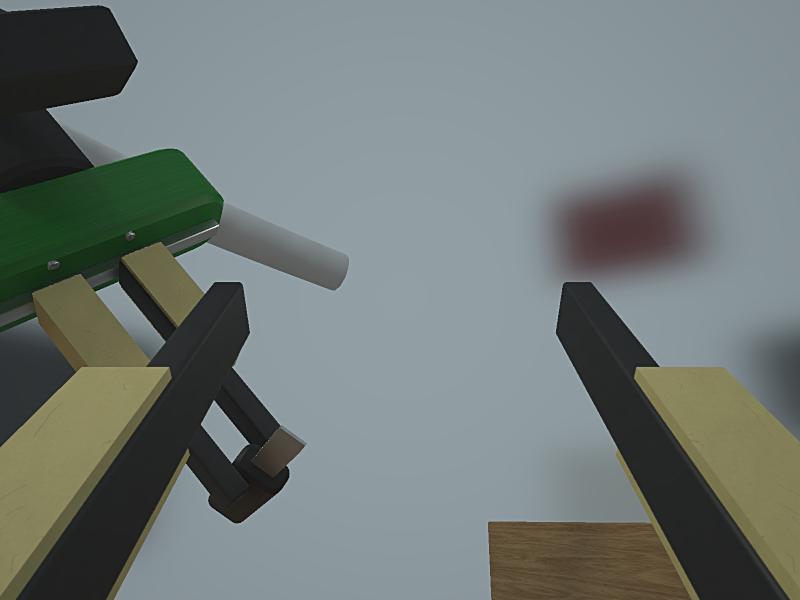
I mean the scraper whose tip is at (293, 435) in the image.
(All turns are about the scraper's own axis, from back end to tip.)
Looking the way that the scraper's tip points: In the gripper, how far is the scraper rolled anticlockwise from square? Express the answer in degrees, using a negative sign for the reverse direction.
-15
